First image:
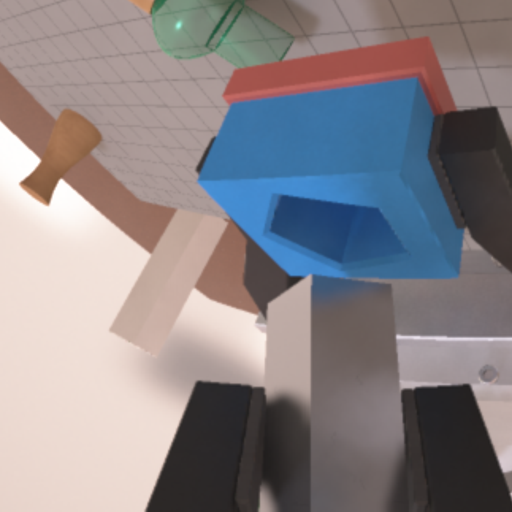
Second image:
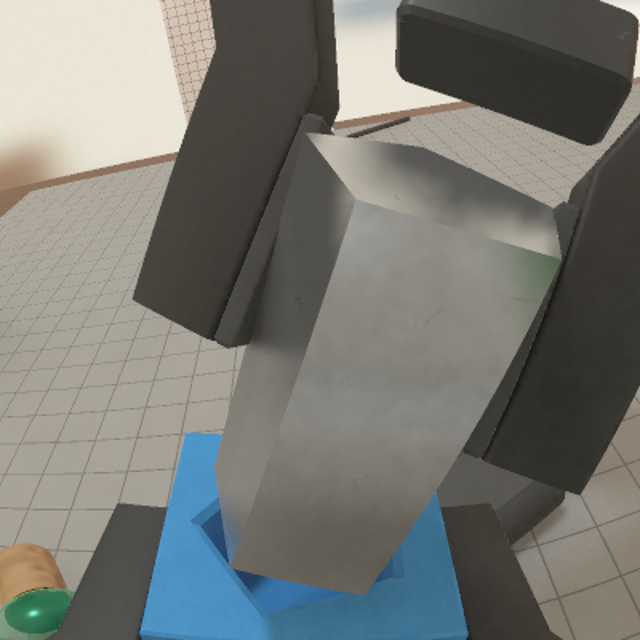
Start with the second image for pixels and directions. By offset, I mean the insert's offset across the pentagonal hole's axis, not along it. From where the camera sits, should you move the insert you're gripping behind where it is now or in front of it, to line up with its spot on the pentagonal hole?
Behind
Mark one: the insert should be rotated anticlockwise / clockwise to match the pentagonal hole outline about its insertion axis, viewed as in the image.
anticlockwise
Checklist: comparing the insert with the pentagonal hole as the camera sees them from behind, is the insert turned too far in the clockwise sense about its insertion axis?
Yes
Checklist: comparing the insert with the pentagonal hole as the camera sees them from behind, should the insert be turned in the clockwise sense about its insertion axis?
No
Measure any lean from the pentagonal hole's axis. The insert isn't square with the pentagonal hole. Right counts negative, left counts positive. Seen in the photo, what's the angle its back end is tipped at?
-15.1°
